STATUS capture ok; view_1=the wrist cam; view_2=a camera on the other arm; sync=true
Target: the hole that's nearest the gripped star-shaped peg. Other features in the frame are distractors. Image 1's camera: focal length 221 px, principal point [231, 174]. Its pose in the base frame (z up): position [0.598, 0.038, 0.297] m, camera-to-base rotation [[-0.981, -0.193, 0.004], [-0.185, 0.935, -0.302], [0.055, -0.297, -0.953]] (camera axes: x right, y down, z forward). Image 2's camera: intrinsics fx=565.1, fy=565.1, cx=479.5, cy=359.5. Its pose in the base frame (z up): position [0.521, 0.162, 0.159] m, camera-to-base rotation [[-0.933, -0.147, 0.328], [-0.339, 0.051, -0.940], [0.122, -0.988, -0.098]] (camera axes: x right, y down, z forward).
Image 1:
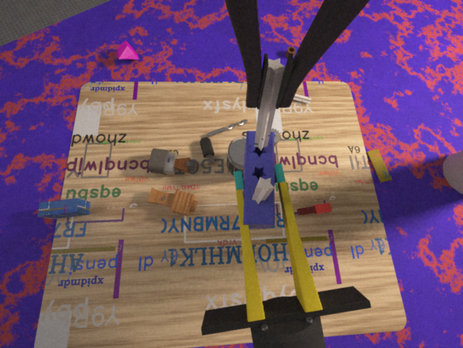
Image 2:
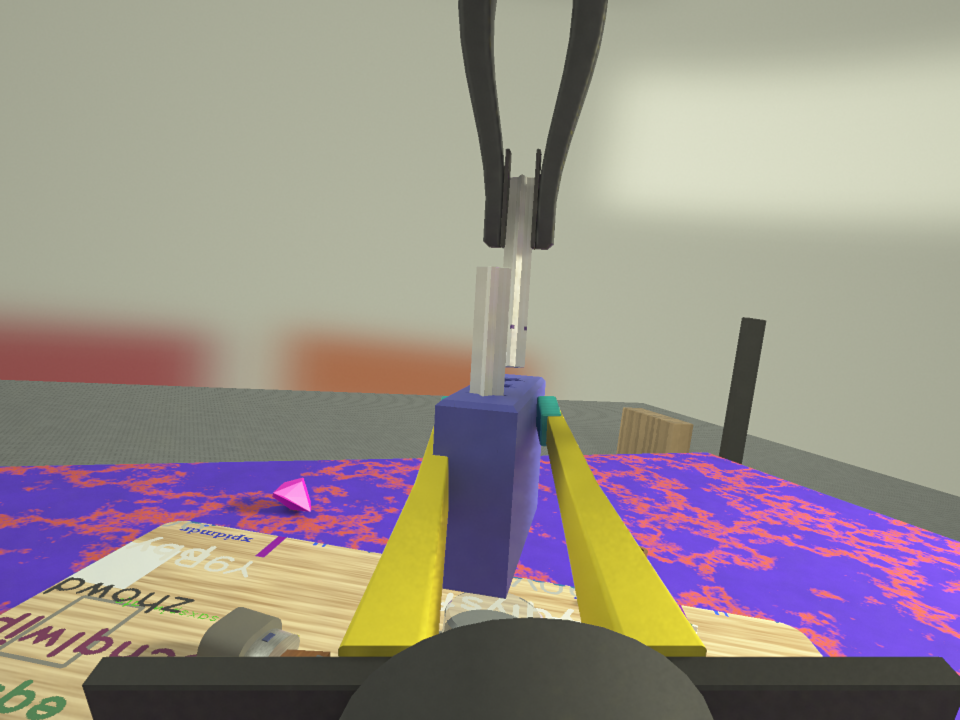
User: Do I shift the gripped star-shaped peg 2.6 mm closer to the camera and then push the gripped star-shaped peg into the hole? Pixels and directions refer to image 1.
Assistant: No. Swing the gripped star-shaped peg's rear end 3.3° right and 8.3° closer to the camera, pivoting on its leading end. Roll it 2.9° clockwise, as seen from its rear end. Then make that move, and guide it straight in.
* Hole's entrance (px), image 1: [259, 149]
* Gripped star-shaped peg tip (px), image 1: [260, 144]
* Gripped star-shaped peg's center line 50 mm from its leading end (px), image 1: [268, 97]
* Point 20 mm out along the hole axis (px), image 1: [262, 138]
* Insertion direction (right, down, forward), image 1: [0.01, 0.29, 0.96]
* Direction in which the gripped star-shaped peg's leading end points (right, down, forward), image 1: [0.02, 0.44, 0.90]
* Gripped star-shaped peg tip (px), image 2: [510, 367]
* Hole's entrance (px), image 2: [508, 379]
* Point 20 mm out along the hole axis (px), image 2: [511, 325]
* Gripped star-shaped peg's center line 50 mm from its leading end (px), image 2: [519, 237]
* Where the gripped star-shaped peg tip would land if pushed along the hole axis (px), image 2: [510, 378]
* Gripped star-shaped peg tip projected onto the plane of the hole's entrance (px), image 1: [259, 147]
